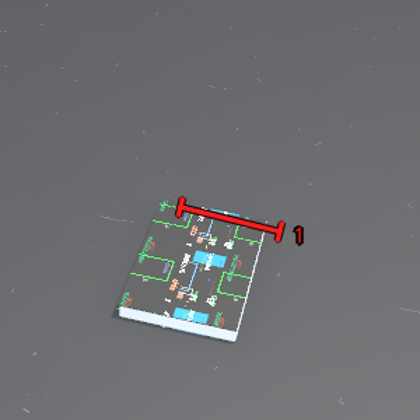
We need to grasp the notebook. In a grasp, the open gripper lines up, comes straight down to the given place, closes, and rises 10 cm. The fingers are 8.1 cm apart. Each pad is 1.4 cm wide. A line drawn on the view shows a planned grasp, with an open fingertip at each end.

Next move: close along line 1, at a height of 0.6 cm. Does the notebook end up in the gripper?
No.
